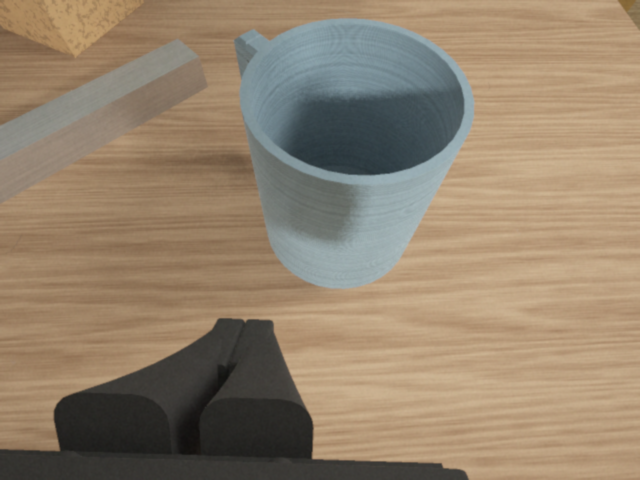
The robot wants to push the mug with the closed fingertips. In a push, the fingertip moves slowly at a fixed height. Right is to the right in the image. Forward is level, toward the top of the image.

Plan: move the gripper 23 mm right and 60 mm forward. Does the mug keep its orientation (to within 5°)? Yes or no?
Yes

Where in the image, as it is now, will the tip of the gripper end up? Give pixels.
(316, 184)

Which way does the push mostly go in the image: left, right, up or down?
up

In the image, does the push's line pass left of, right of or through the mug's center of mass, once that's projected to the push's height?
Through it
